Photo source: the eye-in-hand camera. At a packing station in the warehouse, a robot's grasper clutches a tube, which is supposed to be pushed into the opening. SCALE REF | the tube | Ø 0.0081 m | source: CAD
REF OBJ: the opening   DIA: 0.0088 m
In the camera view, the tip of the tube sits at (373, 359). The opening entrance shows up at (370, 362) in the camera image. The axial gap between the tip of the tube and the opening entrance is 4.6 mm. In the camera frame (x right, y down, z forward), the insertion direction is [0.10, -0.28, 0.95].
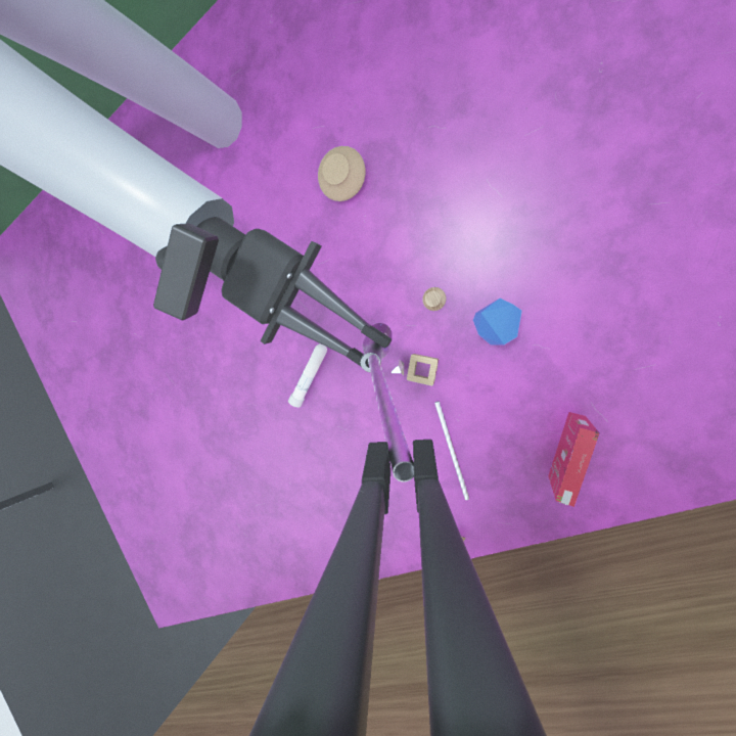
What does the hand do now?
Tilt the tube's tail end 8° to the left and 3° away from the viewer, pivoting on its tip. Move the tube 1.2 mm to the left and 4.3 mm away from the viewer. Then guide it straight in.
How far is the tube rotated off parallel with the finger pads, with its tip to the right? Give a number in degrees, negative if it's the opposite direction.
-9
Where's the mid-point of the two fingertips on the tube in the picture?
(401, 456)
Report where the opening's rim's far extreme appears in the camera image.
(368, 368)
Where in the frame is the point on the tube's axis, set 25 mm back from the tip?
(375, 369)
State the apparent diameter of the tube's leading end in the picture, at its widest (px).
11 px
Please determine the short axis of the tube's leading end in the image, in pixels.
10 px
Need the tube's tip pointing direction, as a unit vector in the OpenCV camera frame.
[-0.06, -0.27, 0.96]
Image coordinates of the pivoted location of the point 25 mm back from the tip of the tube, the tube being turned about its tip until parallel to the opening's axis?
(370, 369)
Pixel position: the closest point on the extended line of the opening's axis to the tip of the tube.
(370, 364)
